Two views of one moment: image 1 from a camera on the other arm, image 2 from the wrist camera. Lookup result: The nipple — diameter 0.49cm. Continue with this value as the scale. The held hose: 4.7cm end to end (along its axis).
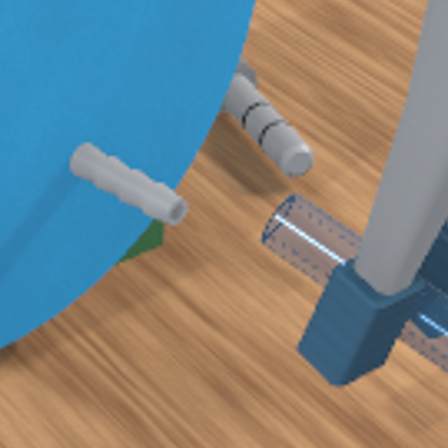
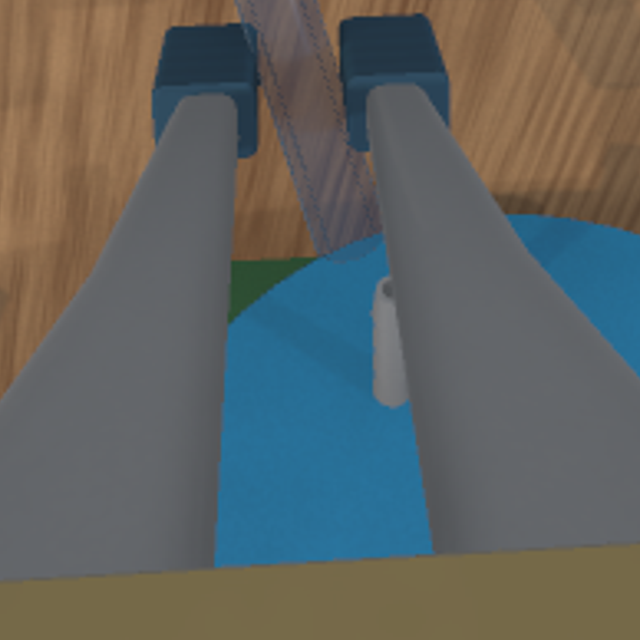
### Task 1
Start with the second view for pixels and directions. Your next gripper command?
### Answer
Swing the held hose's back end 15 deg to the right and 16 deg toward the viewer, pivoting on its leading end. Move the held hose 5 mm to the right and 4 mm away from the viewer. Then slide it straight on.
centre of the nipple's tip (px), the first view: [177, 212]
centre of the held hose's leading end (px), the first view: [278, 217]
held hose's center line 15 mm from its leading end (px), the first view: [371, 281]
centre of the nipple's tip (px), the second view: [392, 289]
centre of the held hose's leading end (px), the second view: [351, 239]
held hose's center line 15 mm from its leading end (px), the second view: [313, 118]
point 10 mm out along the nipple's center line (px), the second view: [392, 231]
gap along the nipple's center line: 13 mm
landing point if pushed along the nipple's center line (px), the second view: [353, 318]
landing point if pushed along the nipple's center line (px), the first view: [205, 178]

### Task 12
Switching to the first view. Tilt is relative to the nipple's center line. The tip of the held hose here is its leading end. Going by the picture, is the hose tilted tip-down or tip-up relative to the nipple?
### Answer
tip-up

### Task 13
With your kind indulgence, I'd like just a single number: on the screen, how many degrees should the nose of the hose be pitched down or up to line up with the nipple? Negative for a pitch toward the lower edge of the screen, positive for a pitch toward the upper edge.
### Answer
-6°

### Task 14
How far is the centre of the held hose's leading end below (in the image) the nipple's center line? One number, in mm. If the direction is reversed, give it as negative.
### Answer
-6

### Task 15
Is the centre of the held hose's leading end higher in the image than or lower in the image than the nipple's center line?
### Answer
higher
